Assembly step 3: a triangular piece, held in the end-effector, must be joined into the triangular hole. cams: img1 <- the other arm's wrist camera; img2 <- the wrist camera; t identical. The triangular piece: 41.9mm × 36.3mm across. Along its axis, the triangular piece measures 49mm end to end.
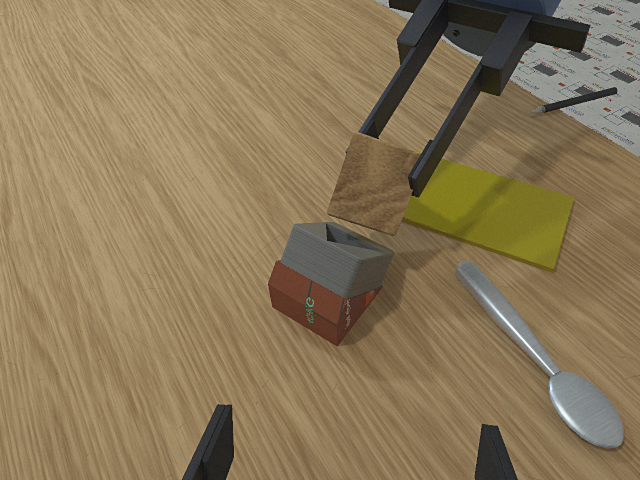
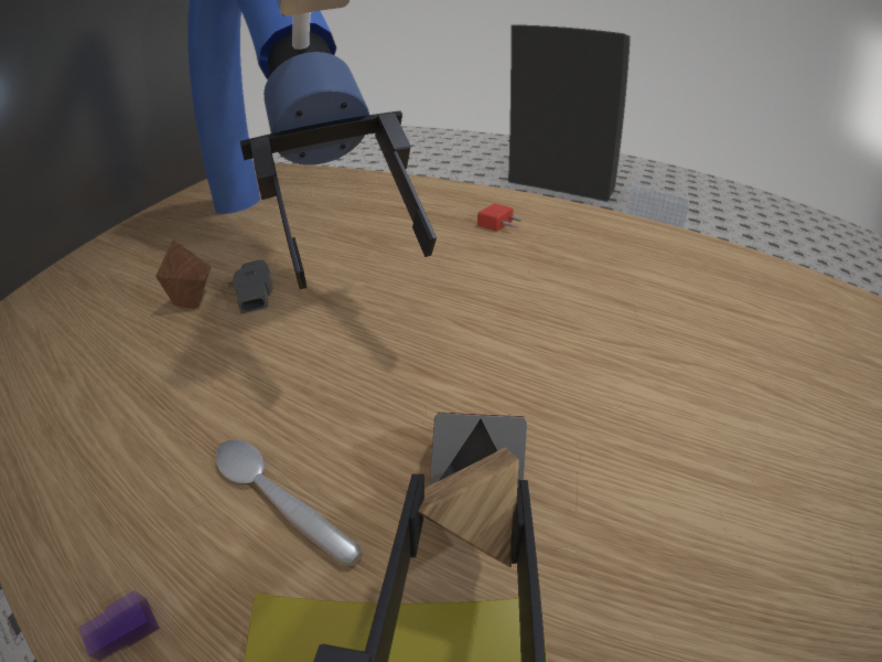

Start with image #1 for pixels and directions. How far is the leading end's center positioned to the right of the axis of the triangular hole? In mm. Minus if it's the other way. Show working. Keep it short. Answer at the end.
Leading end at (358, 222), triangular hole at (346, 238)
Gap along the axis ≈ 9.7 mm
Pushed straight in, it lands at (352, 237)
Its miss has a component of 5.2 px to the right
Scale that way ≈ 1.71 px/mm
Offset = 5.2 / 1.71 = 3.0 mm
Final answer: 3.0
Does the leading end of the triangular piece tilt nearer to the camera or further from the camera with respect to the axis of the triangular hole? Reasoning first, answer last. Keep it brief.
If it were straight, the triangular piece would be seen about 80° from end-on
It's seen about 83° from end-on
Its back end leans 83 - 80 = 3° further from the camera, so its leading end points nearer to the camera
Final answer: nearer
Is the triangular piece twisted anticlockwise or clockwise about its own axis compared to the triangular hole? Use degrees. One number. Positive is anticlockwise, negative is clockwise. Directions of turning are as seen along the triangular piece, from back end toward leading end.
-29
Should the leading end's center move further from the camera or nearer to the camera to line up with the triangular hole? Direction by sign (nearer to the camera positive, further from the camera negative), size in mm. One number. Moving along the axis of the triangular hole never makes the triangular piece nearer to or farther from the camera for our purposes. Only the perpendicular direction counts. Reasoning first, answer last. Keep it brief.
Leading end at (358, 222), triangular hole at (346, 238)
Gap along the axis ≈ 9.7 mm
Pushed straight in, it lands at (352, 237)
Its miss has a component of 3.2 px further from the camera
Scale that way ≈ 0.37 px/mm
Offset = 3.2 / 0.37 = 8.6 mm
Final answer: 8.6
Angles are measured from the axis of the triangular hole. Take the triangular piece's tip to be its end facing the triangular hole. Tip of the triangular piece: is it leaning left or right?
Right.
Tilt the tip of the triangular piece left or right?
Left
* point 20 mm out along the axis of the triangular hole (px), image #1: (359, 206)
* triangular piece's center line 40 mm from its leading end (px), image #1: (381, 157)
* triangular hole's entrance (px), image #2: (477, 468)
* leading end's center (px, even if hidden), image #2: (476, 489)
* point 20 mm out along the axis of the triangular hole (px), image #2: (477, 473)
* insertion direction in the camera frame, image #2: [0.10, 0.20, 0.97]
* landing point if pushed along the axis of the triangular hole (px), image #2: (477, 486)
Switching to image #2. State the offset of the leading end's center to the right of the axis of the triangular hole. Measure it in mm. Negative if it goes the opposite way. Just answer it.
-0.3
